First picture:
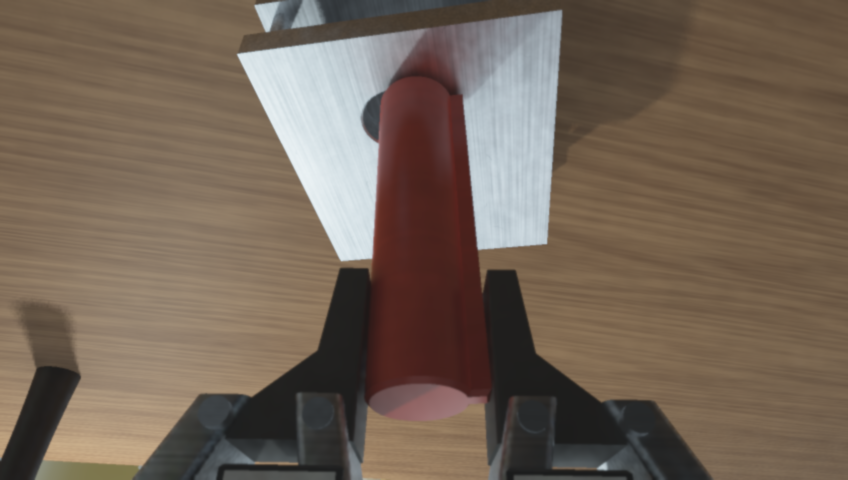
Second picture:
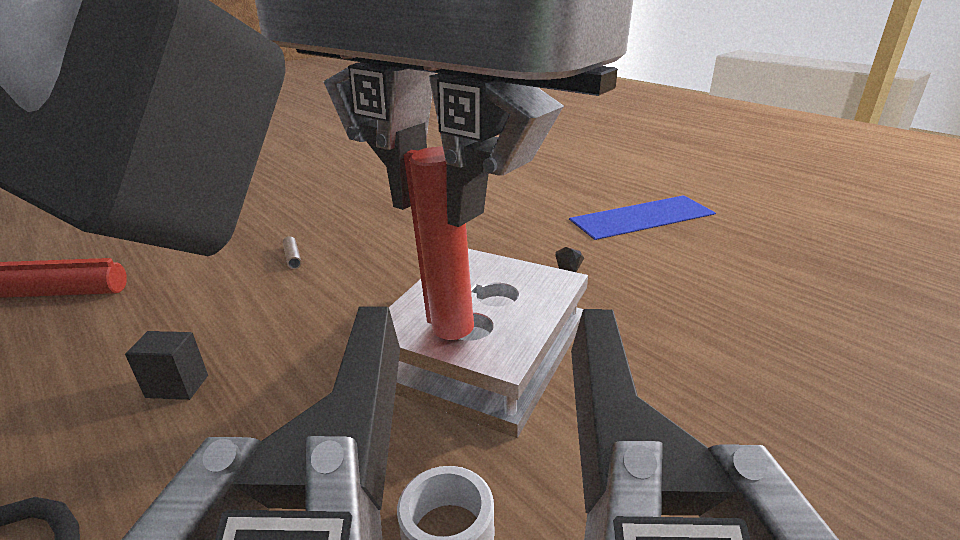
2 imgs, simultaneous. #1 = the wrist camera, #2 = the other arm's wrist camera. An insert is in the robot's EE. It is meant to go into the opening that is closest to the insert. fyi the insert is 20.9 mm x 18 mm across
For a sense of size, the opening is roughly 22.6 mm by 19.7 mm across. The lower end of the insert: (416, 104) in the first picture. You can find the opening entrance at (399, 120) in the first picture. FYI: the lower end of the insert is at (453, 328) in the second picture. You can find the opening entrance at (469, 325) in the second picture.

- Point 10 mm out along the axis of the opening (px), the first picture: (398, 147)
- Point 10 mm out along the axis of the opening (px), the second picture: (469, 306)
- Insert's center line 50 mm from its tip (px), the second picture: (442, 224)
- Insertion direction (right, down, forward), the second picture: [0.02, 0.85, 0.52]
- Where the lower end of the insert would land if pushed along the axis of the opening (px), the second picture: (453, 329)
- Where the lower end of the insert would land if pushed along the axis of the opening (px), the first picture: (416, 102)
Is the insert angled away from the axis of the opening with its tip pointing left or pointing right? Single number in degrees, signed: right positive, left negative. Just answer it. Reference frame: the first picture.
-1
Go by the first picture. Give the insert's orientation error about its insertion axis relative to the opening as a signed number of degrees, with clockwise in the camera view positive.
2°
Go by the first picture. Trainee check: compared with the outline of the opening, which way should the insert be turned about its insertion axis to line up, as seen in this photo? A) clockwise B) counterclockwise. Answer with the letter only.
B
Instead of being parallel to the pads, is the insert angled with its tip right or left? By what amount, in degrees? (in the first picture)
Left, 2°
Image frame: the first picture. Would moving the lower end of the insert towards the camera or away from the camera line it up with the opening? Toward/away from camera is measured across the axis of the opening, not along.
Away
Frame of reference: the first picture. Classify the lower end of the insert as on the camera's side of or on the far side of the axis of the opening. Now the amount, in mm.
Camera's side, 6.3 mm
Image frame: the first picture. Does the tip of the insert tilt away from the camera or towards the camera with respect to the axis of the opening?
Away
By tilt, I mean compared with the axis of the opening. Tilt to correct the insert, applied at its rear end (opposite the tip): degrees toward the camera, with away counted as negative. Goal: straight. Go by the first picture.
-2°
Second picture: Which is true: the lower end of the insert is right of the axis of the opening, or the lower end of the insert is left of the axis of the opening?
Left
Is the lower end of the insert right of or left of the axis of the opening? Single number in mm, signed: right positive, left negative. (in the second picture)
-7.2
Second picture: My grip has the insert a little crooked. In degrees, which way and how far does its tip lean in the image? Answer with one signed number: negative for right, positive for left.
-2°
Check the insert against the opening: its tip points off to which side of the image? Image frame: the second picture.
Right
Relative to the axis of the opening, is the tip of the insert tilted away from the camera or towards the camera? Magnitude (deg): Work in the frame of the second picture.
Away, 1°
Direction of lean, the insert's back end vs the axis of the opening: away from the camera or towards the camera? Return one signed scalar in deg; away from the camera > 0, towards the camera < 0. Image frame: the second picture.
-1
